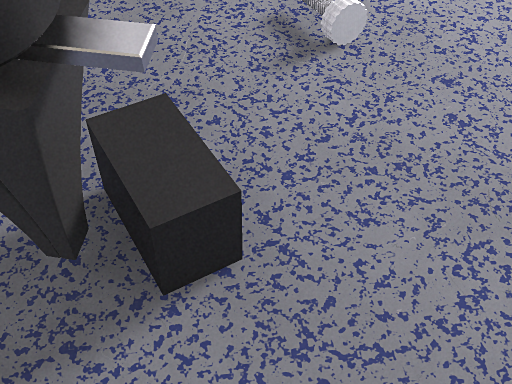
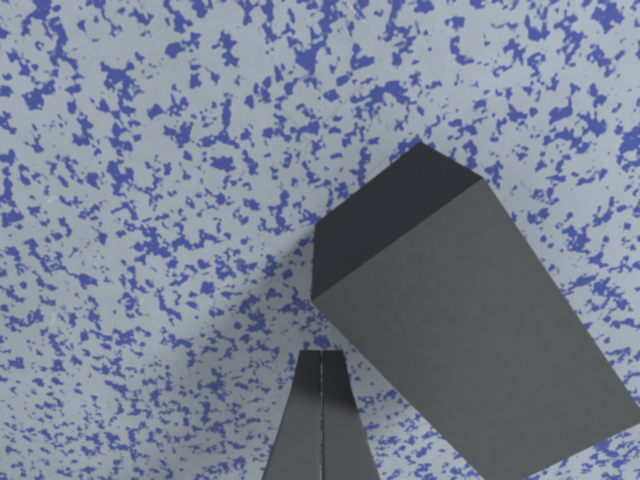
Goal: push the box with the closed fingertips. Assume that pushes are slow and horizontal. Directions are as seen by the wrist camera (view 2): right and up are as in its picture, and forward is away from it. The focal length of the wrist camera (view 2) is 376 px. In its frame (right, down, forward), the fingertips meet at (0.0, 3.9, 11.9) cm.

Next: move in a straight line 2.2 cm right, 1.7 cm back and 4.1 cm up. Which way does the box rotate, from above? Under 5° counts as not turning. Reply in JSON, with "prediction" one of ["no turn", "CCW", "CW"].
{"prediction": "CW"}
